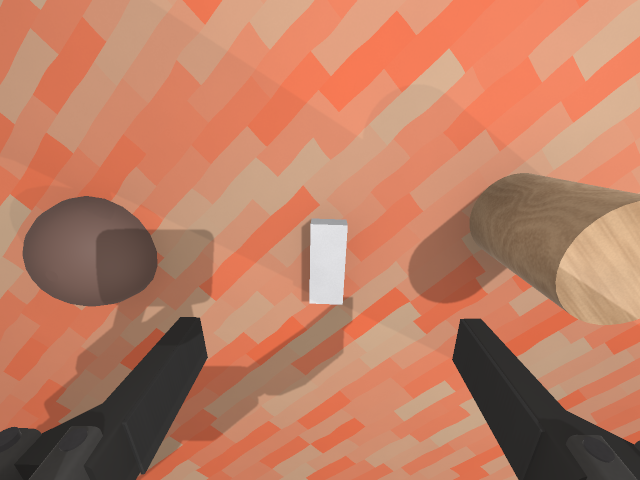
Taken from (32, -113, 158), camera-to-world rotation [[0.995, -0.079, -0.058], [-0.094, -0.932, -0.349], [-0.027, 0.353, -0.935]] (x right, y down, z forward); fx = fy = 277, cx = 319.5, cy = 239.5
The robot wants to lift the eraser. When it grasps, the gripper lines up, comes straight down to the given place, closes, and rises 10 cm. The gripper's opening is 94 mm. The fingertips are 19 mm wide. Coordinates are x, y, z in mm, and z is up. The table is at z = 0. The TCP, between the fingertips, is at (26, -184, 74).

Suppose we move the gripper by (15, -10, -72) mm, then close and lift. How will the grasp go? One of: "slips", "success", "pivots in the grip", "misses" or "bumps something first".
success

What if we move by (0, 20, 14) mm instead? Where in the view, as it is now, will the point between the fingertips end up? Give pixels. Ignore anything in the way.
(322, 316)

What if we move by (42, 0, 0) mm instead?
(444, 332)

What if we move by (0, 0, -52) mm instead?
(328, 273)

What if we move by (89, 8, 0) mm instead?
(582, 304)
